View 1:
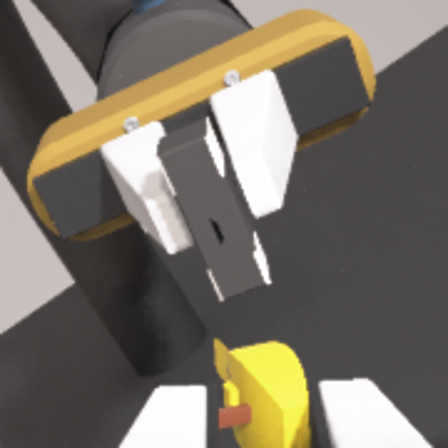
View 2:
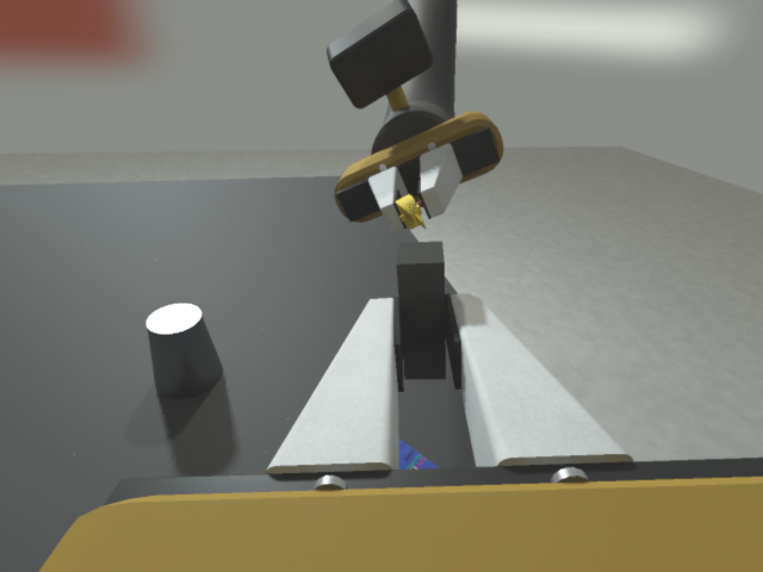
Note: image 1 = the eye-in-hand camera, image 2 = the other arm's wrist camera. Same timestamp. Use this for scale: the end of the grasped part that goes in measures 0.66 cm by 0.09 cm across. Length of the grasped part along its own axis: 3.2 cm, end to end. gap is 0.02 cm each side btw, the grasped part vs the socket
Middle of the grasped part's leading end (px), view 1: [216, 352]
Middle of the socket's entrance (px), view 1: [217, 231]
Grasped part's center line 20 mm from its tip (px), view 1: [263, 397]
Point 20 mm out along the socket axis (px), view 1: [219, 264]
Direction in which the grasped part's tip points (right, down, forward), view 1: [-0.27, -0.33, 0.91]
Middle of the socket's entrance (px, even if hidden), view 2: [423, 304]
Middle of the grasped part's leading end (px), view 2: [424, 225]
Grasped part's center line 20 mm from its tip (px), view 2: [410, 212]
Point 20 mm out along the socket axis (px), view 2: [424, 276]
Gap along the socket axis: 65.5 mm
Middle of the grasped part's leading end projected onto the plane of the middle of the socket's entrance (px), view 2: [423, 294]
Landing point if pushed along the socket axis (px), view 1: [211, 217]
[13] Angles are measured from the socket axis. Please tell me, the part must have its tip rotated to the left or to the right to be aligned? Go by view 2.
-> To the left.
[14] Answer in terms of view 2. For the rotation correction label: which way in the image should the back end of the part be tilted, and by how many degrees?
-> Right, 21°
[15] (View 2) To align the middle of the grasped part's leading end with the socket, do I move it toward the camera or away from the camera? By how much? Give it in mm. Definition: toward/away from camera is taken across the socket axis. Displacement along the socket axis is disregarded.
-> 3.9 mm away
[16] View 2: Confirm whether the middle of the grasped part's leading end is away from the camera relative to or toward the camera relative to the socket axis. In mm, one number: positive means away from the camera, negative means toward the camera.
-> -3.9
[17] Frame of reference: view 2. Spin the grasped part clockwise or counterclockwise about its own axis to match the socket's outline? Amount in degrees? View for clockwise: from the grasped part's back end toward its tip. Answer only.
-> 20 deg counterclockwise
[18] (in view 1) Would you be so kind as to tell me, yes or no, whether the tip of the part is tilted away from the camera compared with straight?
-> Yes
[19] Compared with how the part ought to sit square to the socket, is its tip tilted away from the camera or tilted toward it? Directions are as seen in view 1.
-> Away from the camera
